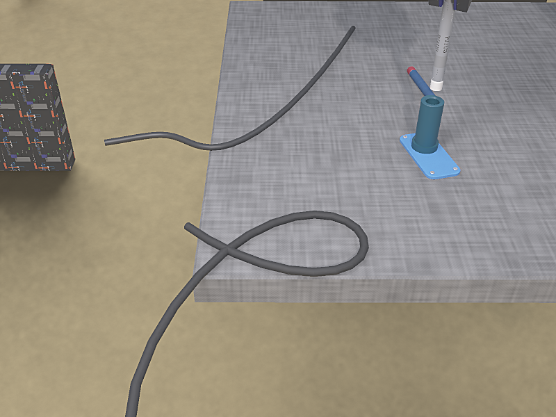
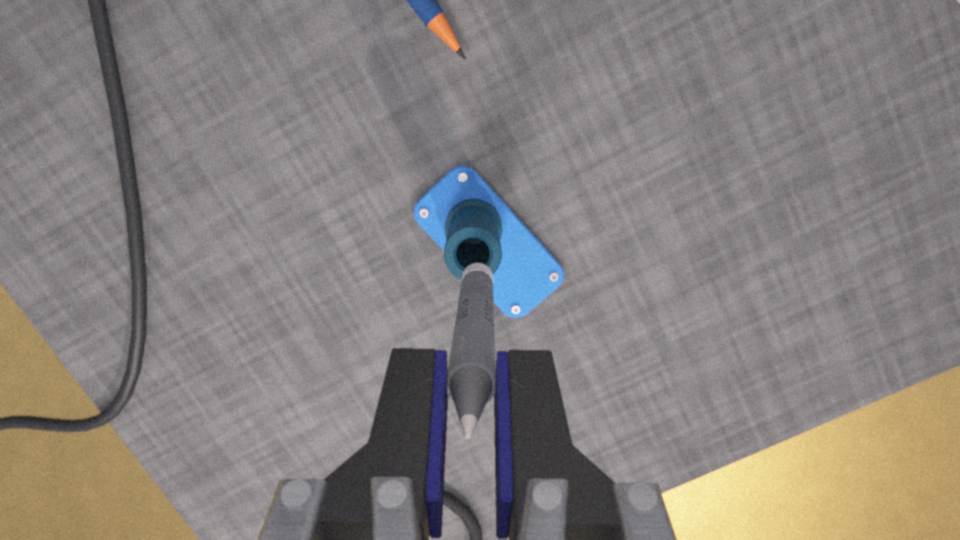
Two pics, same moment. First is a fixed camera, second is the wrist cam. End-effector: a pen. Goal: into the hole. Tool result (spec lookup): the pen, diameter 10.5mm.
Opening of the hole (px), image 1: [432, 100]
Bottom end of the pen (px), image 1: [435, 89]
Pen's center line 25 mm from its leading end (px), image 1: [439, 63]
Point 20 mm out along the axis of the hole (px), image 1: [436, 81]
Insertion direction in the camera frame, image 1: [-0.01, 0.77, 0.64]
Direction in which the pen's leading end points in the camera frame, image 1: [0.01, 0.78, 0.63]
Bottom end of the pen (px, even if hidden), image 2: [477, 277]
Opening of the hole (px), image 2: [472, 254]
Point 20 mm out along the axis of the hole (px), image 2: [472, 269]
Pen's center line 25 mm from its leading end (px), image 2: [476, 300]
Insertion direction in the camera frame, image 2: [-0.01, -0.27, 0.96]
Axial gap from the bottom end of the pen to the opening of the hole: 14 mm
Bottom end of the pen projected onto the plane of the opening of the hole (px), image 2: [477, 266]
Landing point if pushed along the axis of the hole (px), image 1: [433, 103]
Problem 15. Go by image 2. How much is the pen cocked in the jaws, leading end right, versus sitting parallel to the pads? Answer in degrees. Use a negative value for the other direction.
+1
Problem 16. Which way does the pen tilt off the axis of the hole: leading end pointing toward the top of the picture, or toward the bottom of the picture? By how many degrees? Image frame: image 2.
0°
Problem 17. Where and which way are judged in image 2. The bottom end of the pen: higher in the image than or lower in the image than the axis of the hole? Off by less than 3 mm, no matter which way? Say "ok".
Lower
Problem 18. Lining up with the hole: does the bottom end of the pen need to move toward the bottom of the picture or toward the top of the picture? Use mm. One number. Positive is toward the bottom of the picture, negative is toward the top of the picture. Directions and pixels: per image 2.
-4
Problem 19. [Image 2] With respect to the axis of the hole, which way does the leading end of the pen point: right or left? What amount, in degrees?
Right, 1°
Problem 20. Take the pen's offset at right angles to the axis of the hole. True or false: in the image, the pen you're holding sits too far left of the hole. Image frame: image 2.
False
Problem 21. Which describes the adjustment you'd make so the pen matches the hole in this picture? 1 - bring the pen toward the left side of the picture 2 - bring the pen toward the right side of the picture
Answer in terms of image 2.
1
